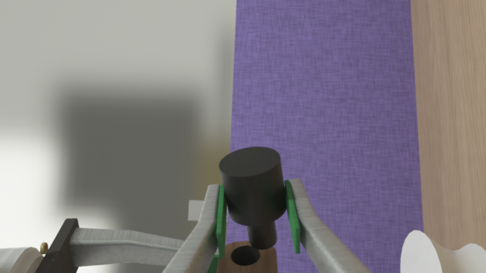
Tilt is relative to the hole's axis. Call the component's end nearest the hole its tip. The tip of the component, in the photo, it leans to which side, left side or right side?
right
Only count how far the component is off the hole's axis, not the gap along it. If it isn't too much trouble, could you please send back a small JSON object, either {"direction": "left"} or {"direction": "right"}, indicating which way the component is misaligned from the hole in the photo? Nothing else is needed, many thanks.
{"direction": "right"}
